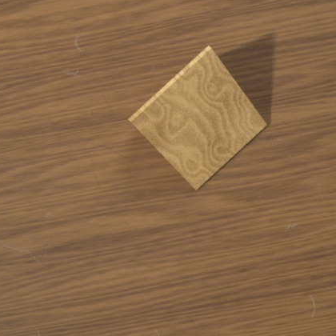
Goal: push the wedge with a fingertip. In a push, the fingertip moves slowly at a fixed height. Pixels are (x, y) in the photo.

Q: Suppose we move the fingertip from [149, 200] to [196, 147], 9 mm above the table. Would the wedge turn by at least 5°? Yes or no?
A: Yes
